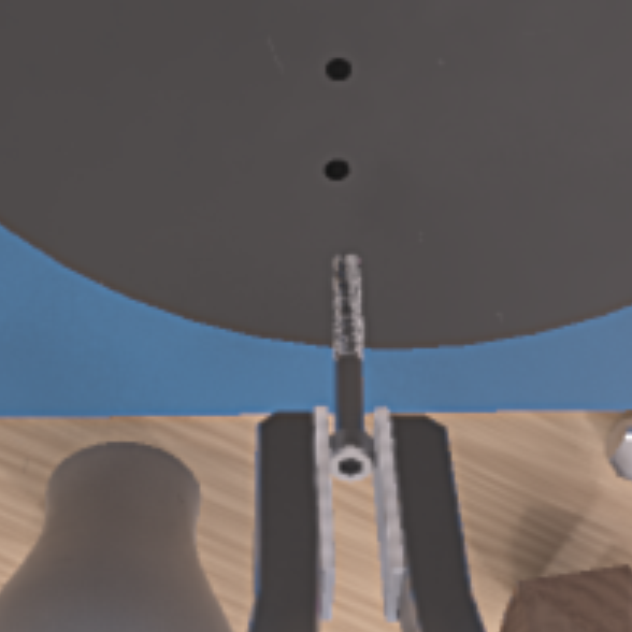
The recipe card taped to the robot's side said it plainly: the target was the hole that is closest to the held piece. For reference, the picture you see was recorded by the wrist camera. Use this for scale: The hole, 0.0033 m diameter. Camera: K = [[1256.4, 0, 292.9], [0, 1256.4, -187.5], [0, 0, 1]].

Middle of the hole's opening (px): (336, 170)
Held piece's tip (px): (346, 262)
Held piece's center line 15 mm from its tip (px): (348, 379)
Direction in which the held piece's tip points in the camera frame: [0.02, -0.45, 0.89]
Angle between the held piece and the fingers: 5°
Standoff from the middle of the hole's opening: 22.0 mm
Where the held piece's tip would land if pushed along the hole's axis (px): (336, 139)

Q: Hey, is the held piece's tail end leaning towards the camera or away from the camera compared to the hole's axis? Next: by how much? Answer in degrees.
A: 4° away

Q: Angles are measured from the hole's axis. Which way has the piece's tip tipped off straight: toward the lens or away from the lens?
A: Toward the lens, by 4°.

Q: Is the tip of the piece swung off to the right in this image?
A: Yes.

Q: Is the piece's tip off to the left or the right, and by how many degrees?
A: The right, 3°

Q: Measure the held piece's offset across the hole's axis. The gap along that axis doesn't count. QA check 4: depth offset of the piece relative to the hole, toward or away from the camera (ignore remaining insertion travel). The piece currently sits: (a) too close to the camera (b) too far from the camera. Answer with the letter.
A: a
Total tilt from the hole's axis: 5°
